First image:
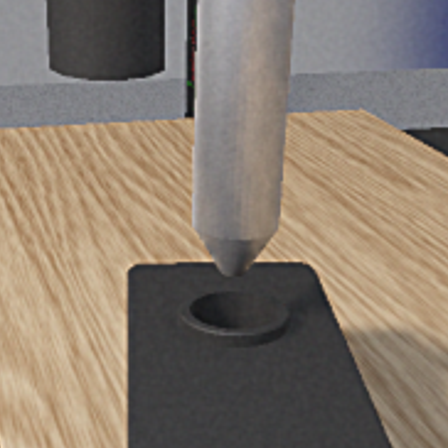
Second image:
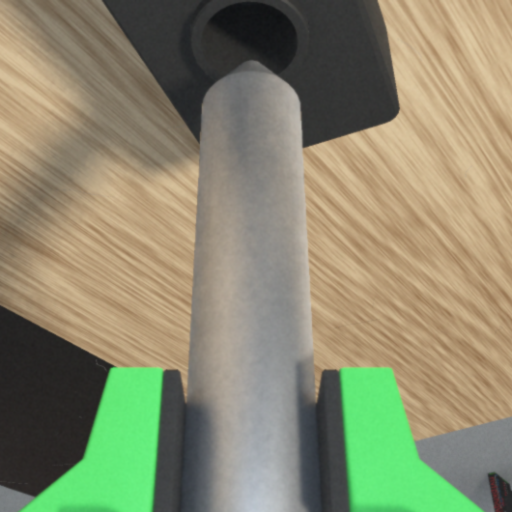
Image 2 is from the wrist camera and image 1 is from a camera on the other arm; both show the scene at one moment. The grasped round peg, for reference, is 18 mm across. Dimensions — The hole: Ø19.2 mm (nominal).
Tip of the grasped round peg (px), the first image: (233, 272)
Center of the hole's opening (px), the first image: (233, 309)
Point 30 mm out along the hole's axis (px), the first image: (239, 175)
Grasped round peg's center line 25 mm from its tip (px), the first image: (238, 156)
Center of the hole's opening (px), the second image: (249, 44)
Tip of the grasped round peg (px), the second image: (251, 71)
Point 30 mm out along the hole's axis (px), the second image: (250, 154)
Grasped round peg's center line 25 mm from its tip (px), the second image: (251, 168)
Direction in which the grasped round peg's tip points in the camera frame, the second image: [0.00, -0.83, 0.56]
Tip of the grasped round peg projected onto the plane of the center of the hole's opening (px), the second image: (251, 40)
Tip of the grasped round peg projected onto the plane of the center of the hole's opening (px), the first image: (231, 310)
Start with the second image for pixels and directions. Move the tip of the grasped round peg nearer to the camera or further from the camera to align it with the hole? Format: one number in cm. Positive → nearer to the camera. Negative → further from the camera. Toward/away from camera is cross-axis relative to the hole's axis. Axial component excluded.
-0.08
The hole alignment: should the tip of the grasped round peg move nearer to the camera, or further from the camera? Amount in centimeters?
0.08 cm further
